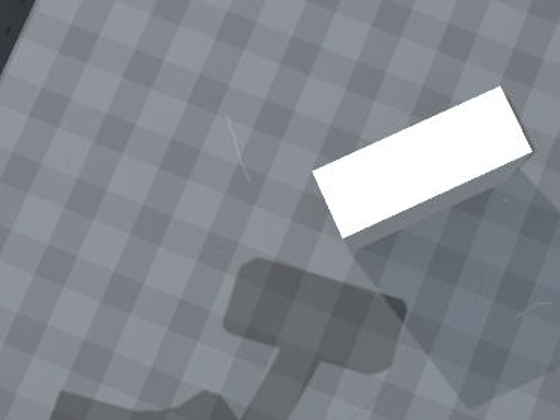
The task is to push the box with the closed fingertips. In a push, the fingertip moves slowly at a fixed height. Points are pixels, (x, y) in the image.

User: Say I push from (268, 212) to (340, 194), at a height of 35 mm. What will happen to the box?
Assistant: It slides along with almost no turn.
